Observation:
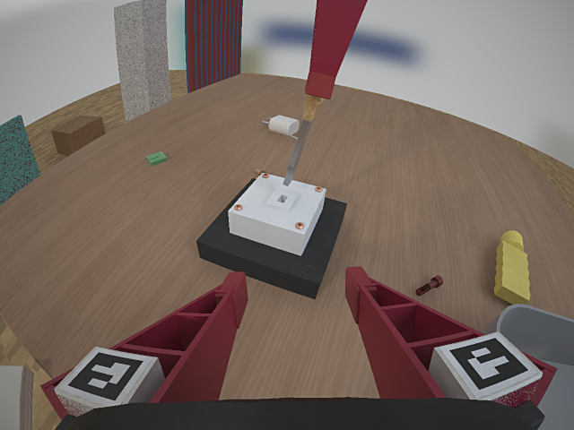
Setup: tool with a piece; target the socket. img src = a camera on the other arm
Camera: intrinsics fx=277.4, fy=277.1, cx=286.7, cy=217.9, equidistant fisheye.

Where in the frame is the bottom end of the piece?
(287, 183)

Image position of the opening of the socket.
(282, 198)

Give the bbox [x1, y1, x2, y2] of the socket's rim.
[277, 194, 287, 202]

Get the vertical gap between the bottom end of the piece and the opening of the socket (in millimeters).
10 mm

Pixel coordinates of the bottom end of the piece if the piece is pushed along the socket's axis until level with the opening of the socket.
(286, 193)

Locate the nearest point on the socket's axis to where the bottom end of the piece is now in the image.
(283, 187)

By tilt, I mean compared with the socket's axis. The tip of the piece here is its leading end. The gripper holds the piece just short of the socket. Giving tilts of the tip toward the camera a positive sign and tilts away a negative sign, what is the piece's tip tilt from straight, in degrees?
-3°

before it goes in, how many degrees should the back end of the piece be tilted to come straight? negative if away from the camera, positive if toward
-3°

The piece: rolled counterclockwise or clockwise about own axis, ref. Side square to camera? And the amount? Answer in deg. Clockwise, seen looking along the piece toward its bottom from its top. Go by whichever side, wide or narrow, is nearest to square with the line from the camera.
Hard to tell from this view: probably between 16° clockwise and 22° counterclockwise. A closer look or another angle would help.

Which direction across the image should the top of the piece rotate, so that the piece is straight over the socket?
Left

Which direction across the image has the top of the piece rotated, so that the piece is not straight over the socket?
Right

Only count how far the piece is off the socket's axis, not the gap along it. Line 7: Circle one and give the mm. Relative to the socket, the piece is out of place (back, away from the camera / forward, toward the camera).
Back, away from the camera, 6 mm

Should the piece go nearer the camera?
Yes

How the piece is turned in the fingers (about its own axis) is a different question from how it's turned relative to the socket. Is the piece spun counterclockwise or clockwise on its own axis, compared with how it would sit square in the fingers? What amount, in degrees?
Unclear from this view: probably between 33° clockwise and 5° counterclockwise. A closer look or another angle would help.

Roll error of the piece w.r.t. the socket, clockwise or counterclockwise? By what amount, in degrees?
Can't tell exactly from this view: probably between 32° clockwise and 6° counterclockwise. I'd look again from closer, or from another side.
